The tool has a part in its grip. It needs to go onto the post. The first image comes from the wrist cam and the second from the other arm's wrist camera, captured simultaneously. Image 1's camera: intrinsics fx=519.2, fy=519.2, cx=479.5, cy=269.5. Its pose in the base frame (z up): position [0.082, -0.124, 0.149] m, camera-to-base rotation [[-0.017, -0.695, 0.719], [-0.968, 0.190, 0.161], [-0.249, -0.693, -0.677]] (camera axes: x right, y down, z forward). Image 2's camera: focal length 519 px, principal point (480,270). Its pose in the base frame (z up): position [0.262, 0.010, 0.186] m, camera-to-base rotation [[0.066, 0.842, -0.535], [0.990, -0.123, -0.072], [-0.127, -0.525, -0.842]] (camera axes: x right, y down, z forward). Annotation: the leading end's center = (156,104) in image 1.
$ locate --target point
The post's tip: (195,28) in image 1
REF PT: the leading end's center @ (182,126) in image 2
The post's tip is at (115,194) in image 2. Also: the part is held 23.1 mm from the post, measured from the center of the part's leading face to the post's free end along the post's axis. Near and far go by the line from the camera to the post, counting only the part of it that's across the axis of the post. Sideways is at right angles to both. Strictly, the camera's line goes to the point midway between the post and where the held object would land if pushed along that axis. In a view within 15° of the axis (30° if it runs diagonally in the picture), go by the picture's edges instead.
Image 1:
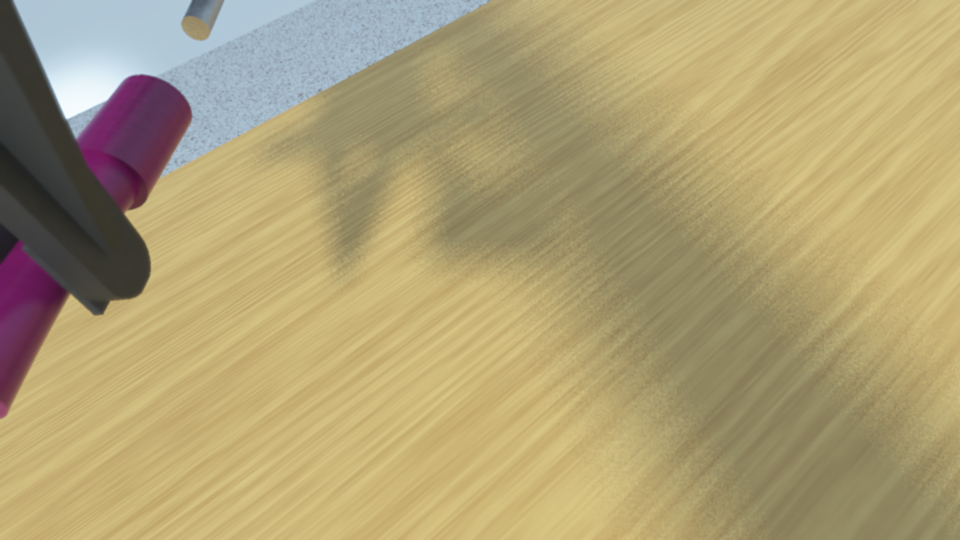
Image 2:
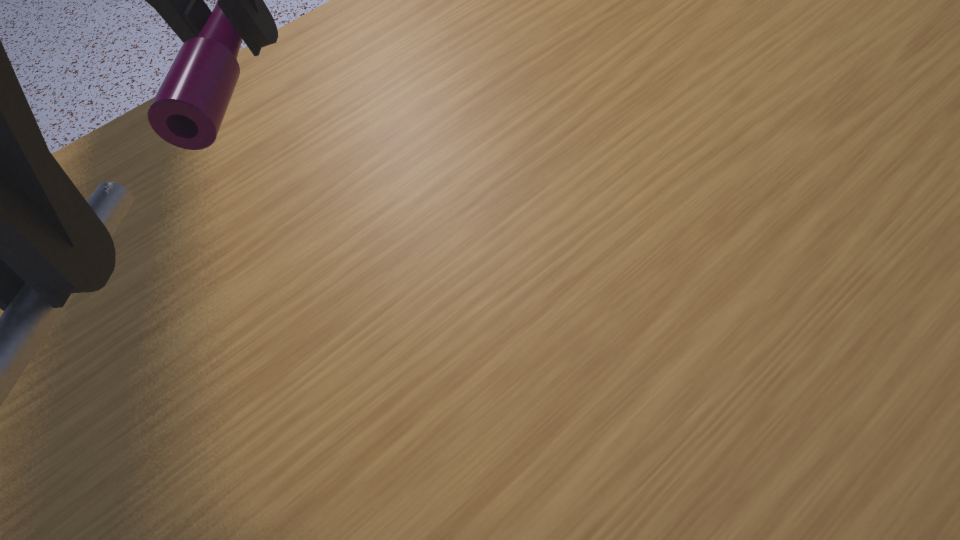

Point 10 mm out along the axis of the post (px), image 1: (183,55)
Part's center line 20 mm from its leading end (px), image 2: (207,71)
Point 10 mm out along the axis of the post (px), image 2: (139,160)
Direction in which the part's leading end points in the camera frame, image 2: [0.06, 0.80, -0.60]
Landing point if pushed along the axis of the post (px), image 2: (135,198)
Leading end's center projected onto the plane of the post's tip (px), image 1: (188,37)
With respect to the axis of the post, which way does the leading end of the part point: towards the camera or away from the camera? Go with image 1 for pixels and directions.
Away
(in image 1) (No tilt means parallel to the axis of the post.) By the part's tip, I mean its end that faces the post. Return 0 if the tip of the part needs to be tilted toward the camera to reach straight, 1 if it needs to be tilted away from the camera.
0
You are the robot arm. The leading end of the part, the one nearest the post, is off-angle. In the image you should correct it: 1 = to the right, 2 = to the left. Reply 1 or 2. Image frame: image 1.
2
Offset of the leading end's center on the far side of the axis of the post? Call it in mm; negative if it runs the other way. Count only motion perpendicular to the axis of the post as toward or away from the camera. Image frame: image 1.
3
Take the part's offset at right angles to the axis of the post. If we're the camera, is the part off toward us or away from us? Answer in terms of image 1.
away from us
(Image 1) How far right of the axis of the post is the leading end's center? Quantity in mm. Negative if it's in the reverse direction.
-1
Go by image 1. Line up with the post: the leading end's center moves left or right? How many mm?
1 mm right
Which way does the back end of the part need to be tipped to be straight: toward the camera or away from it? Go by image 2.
The back end needs to be tipped away from the camera.
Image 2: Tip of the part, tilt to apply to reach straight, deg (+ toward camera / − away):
3°
